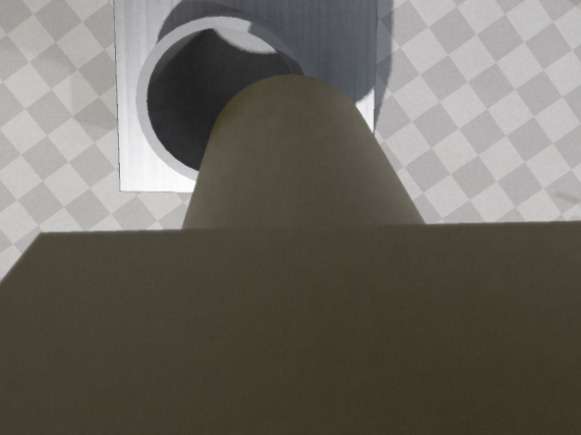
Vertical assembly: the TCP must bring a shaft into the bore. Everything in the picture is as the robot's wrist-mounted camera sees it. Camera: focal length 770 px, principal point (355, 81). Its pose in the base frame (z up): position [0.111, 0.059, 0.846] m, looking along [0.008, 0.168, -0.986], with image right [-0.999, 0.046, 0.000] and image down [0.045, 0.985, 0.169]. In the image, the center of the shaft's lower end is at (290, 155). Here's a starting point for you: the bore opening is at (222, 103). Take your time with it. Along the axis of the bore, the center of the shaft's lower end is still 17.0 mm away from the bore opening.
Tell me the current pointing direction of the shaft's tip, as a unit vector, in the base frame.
[0.11, 0.00, -0.99]
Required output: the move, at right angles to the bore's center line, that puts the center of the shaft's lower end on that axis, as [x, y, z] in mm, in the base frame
[14.0, -6.2, 0.0]
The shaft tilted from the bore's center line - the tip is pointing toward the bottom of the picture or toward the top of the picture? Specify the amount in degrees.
0 degrees
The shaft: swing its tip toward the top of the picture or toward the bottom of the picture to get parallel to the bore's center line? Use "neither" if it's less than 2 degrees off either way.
neither
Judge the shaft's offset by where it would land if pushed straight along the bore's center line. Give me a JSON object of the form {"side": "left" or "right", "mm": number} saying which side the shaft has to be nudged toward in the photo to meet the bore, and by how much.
{"side": "left", "mm": 14.2}
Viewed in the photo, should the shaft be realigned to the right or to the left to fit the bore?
Left
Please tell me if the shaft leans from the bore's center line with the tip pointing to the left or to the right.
Left
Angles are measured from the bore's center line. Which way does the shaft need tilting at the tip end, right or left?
Right
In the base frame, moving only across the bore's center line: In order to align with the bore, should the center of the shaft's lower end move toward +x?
Yes
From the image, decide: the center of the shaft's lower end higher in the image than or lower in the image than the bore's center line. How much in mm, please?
5.5 mm lower
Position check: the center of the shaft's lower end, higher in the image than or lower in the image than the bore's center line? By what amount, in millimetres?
5.5 mm lower
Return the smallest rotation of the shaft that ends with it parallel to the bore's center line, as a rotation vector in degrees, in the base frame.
[0, 6, 0]
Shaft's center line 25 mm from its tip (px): (296, 202)
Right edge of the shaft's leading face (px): (371, 152)
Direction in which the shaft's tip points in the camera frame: [-0.11, -0.16, 0.98]
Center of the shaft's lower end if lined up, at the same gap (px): (205, 122)
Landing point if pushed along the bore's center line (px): (298, 131)
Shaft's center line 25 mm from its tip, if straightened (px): (275, 203)
